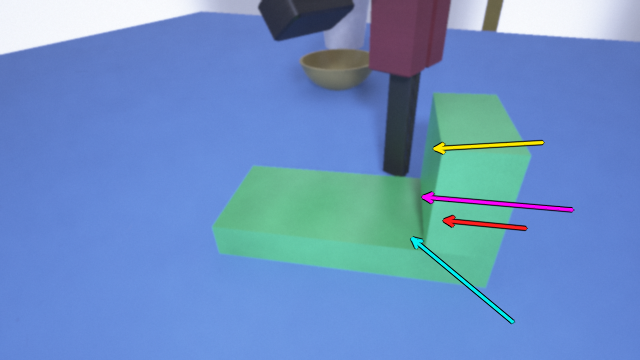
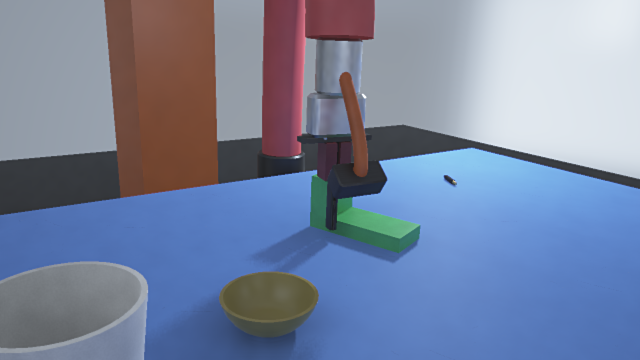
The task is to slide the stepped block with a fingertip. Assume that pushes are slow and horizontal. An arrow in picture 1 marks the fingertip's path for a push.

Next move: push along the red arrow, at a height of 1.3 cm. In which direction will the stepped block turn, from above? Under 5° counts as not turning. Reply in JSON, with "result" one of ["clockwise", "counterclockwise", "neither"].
{"result": "neither"}
